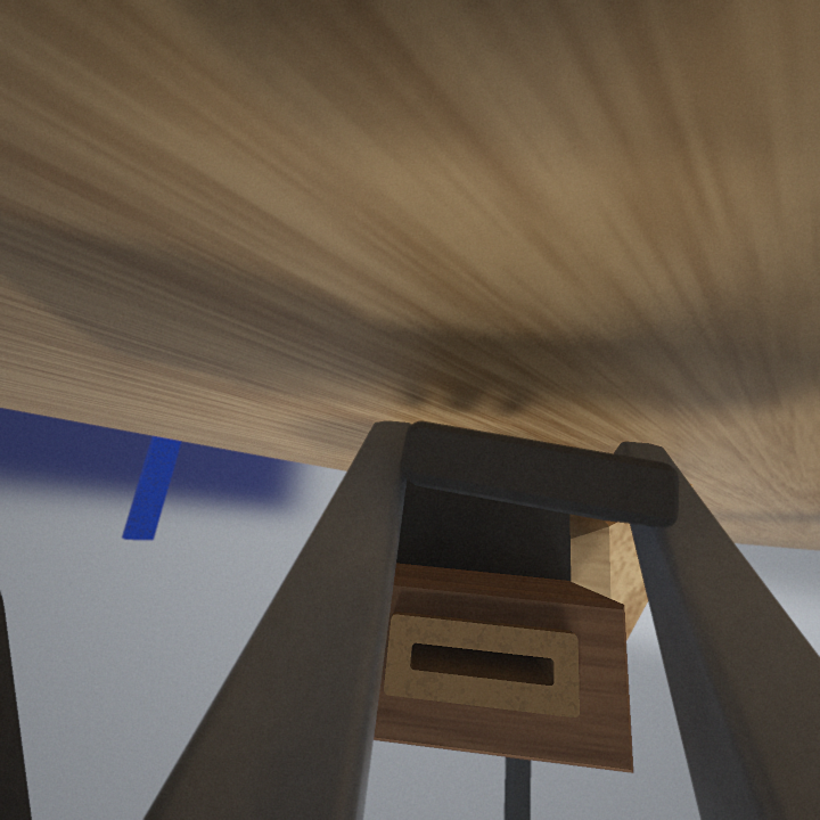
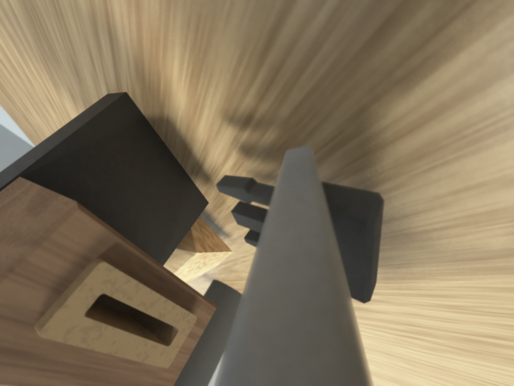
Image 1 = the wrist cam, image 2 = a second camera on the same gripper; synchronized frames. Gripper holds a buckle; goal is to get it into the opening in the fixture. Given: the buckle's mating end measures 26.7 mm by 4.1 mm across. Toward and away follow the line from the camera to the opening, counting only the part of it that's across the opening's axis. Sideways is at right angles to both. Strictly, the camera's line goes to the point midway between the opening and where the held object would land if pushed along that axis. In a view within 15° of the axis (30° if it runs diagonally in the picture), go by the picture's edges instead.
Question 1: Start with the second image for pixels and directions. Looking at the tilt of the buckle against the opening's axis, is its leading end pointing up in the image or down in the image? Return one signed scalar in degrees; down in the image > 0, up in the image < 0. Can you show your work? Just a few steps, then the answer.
Leading end at (237, 212)
30 mm back along its center line: (347, 249)
If it were straight, that would be at (350, 242)
The difference has a component of 7.9 px down in the image
At about 4.7 px/mm, that's 7.9 / 4.7 = 1.7 mm
Its back end leans asin(1.7 / 30) = 3° that way, so its leading end points up in the image
Answer: -3
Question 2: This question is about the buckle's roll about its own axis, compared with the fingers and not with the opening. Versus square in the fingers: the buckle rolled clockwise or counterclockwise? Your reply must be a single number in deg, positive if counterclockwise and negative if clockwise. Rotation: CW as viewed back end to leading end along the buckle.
-5
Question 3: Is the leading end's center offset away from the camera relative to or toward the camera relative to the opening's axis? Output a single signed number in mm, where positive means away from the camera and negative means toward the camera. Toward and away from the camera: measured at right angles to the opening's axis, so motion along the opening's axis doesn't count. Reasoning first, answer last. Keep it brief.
The second image: leading end at (237, 212), opening at (140, 323)
The first image: leading end at (492, 483), opening at (481, 664)
Let g be the gap along the axis, d the offset away from the second image's camera, and s the offset downward in the second image
s ≈ -32.7 mm
In the second image it looks 0.8 mm out along the axis: 0.73 g + 0.65 d + 0.23 s = 0.8
In the first image it looks 13.7 mm across the axis (right is positive): 0.97 d - 0.25 s = 13.7
Solving: g = 6.3 mm, d = 5.7 mm
Answer: 5.7
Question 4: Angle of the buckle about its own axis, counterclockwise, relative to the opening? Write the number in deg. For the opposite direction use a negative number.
-5
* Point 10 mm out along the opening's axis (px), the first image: (489, 685)
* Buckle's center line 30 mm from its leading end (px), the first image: (528, 474)
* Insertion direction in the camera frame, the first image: [0.02, 0.29, 0.96]
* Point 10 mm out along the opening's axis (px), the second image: (168, 346)
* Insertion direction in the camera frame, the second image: [-0.83, -0.17, 0.54]
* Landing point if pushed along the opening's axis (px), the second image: (219, 207)
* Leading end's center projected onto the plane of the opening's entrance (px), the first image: (487, 486)
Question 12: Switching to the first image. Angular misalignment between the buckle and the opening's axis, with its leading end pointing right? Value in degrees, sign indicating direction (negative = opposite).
0
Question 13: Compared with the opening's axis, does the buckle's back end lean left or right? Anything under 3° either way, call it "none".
none
